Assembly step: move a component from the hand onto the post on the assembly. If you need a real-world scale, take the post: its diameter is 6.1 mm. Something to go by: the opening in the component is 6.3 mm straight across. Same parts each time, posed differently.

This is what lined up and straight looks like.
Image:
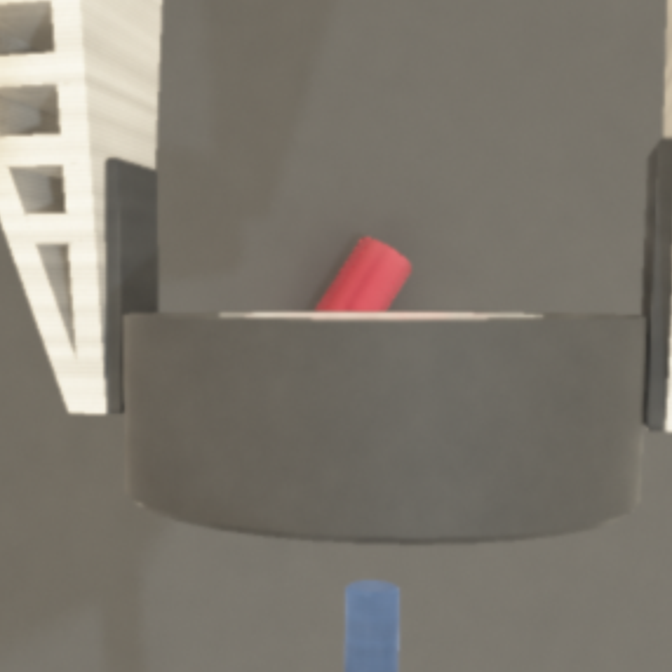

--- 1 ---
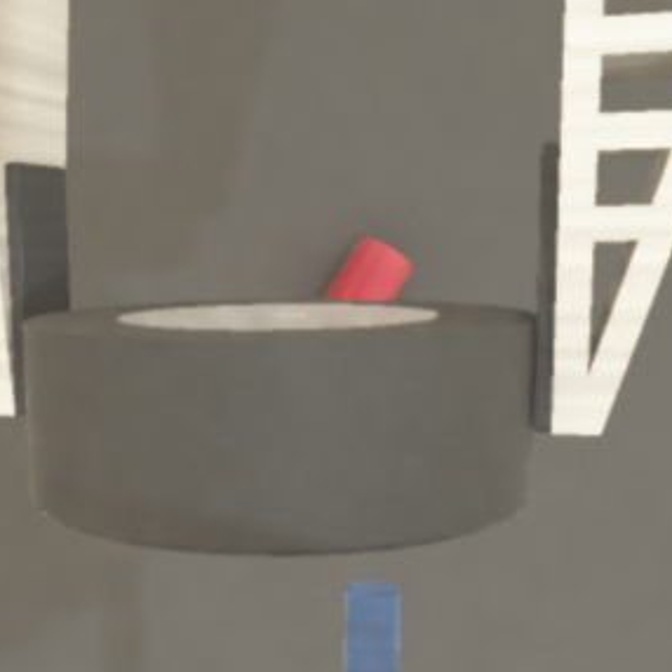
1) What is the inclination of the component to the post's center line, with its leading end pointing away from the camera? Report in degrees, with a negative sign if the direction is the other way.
3
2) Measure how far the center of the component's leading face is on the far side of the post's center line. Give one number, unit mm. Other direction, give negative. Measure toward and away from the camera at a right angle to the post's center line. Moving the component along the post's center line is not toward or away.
1.3
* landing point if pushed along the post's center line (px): [277, 581]
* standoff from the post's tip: 10.8 mm

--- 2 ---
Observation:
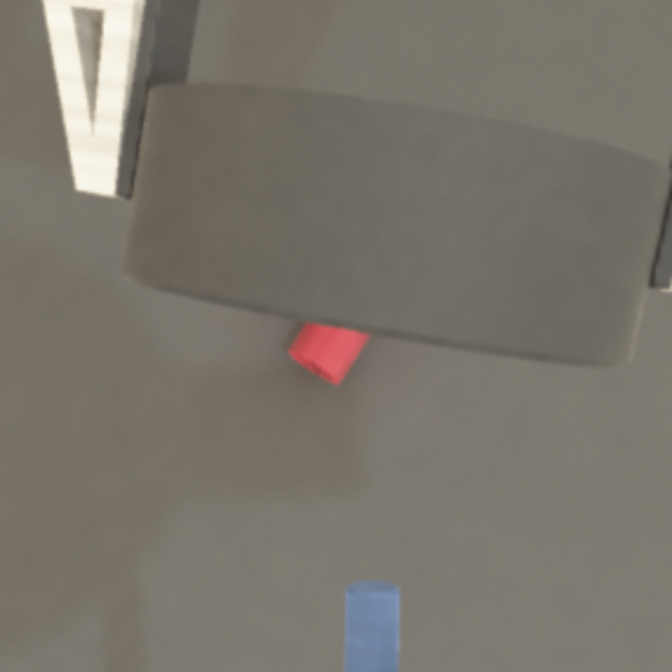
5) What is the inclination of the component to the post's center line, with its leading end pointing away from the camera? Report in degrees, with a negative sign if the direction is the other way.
2
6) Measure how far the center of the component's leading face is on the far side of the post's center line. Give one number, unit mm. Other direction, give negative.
0.9
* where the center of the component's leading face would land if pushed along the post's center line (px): [364, 583]
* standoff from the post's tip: 30.1 mm

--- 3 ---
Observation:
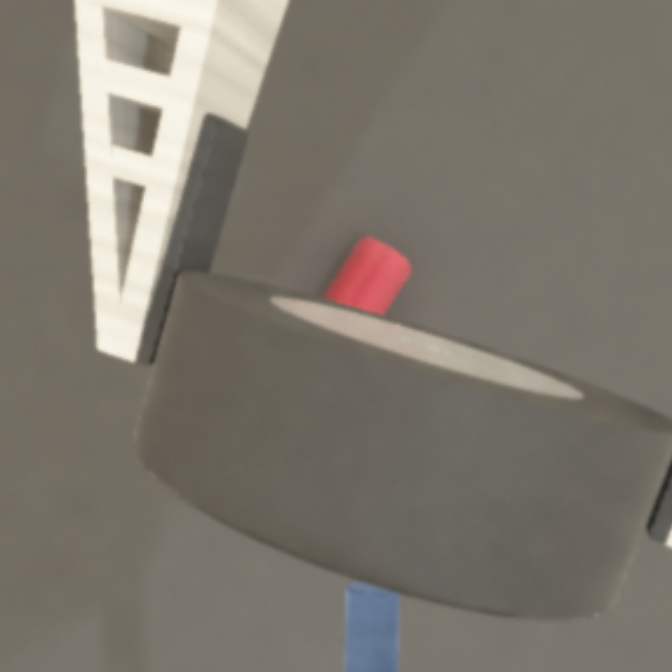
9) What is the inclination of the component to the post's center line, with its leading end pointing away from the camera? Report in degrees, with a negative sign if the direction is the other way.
3
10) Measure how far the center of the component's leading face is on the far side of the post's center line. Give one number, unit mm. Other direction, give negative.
1.0
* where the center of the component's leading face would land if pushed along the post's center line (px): [368, 583]
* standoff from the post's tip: 8.4 mm

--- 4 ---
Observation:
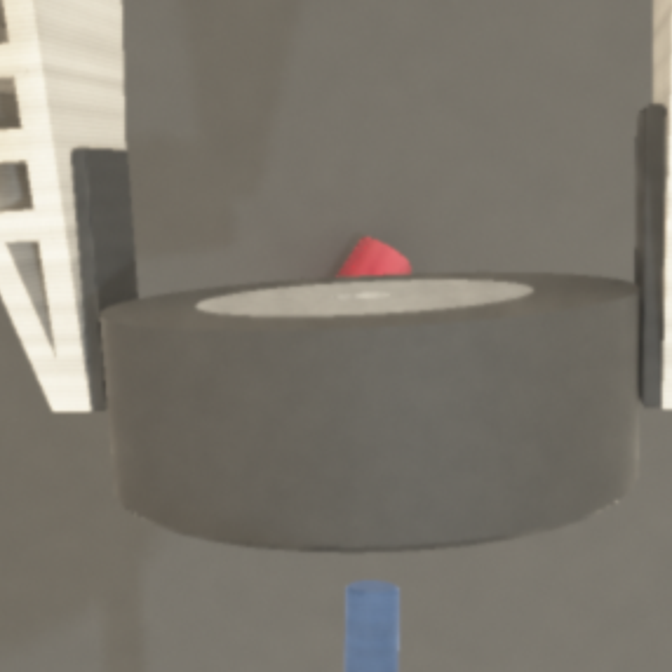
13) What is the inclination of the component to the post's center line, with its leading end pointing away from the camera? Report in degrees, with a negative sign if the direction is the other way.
5
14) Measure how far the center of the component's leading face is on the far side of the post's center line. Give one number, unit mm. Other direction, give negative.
-2.1
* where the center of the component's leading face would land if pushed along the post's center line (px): [366, 590]
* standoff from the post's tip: 13.0 mm
